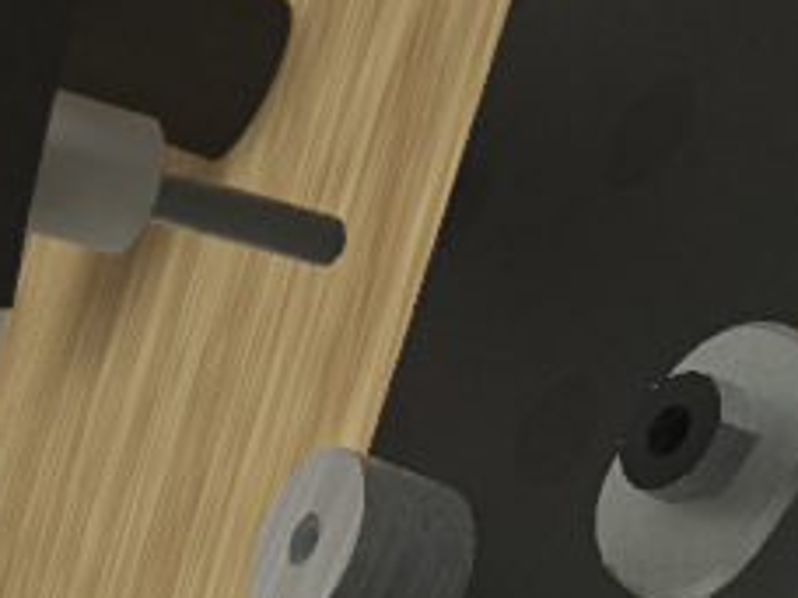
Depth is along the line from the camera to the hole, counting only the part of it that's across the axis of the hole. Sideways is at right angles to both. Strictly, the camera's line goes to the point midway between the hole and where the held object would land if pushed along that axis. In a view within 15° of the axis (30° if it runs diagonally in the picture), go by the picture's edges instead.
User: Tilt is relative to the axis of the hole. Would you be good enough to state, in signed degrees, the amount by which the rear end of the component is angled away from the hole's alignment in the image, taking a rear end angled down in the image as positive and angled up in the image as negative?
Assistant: +6°
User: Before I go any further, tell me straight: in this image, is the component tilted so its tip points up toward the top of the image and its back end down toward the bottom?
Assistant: Yes
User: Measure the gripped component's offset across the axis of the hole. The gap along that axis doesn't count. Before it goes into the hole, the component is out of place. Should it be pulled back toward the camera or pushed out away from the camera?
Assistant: Pushed out
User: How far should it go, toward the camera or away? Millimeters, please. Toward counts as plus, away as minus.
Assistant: -1.1 mm
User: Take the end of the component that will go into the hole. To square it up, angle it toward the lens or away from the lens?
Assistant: Toward the lens
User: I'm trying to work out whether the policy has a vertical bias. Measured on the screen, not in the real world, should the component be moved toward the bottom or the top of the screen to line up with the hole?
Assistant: Bottom
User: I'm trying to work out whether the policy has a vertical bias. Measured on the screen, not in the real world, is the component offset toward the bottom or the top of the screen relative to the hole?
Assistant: Top
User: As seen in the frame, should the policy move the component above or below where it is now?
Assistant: Below
